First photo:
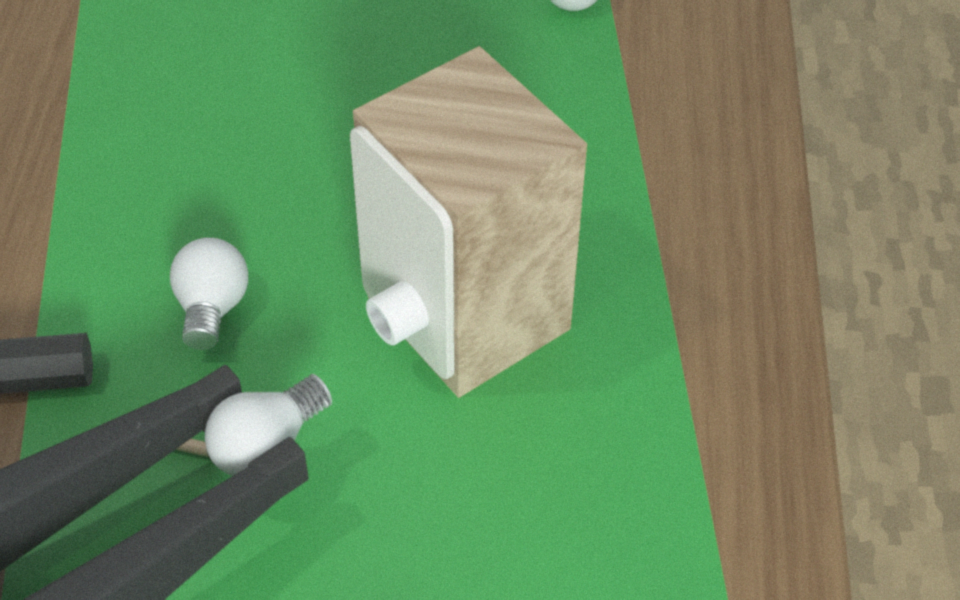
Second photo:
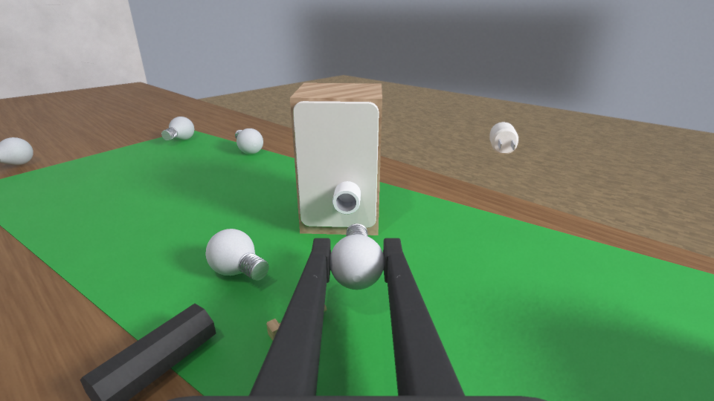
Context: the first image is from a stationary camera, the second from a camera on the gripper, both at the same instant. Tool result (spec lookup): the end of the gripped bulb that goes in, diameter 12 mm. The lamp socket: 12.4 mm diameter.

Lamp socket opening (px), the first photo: [380, 322]
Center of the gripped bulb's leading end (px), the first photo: [321, 389]
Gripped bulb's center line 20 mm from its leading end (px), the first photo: [269, 422]
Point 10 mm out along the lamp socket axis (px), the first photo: [354, 337]
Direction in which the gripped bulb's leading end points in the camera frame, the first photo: [0.77, -0.50, 0.40]
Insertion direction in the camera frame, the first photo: [0.80, -0.47, 0.38]
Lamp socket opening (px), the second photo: [346, 202]
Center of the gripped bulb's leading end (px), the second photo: [357, 232]
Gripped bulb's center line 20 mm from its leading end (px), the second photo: [357, 253]
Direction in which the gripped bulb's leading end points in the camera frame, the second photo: [0.00, -0.45, 0.90]
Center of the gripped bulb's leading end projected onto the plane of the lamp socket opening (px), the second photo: [359, 208]
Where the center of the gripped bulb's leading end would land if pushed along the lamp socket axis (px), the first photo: [394, 346]

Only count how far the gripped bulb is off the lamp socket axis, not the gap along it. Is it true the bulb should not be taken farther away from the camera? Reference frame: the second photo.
Yes

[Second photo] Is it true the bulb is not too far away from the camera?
No

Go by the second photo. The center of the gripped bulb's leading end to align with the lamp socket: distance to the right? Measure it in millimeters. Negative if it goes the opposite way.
-8.2

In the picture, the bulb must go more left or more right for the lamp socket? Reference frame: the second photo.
More left

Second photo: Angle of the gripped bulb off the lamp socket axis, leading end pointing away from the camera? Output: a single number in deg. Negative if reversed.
0

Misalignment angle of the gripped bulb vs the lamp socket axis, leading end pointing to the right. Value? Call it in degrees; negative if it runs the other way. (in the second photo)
-3

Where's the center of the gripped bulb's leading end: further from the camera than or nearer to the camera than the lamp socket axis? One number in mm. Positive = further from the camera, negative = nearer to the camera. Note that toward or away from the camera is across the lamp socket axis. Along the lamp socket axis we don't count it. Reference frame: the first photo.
-0.8
